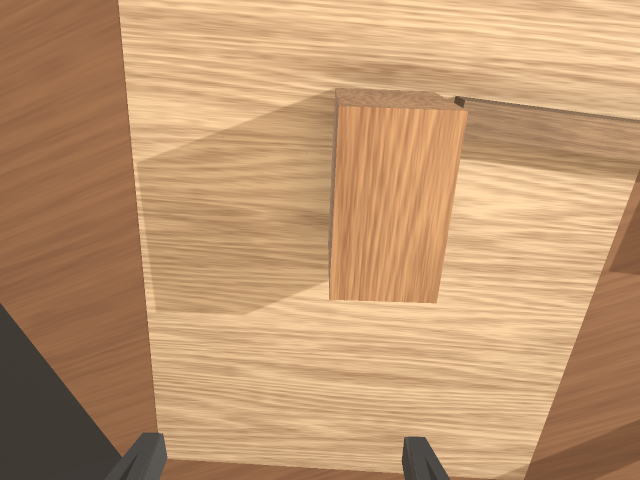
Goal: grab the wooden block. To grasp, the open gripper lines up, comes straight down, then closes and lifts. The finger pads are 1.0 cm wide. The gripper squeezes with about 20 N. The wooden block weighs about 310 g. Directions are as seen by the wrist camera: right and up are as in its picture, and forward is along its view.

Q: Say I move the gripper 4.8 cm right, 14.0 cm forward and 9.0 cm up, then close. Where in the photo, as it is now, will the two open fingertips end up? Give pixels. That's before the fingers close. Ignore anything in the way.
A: [325, 189] and [442, 190]

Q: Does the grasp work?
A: Yes.

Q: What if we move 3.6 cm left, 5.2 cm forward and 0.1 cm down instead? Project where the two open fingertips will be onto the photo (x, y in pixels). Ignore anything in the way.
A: [118, 390] and [289, 393]

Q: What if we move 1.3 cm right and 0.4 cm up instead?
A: [209, 433] and [446, 436]

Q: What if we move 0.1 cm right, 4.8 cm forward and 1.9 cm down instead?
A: [210, 439] and [384, 442]

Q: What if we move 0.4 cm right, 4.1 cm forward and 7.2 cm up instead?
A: [211, 209] and [393, 211]

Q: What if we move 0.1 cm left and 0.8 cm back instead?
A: [151, 459] and [403, 463]

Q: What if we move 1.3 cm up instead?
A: [165, 400] and [402, 403]

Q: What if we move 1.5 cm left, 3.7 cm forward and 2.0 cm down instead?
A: [159, 453] and [345, 456]
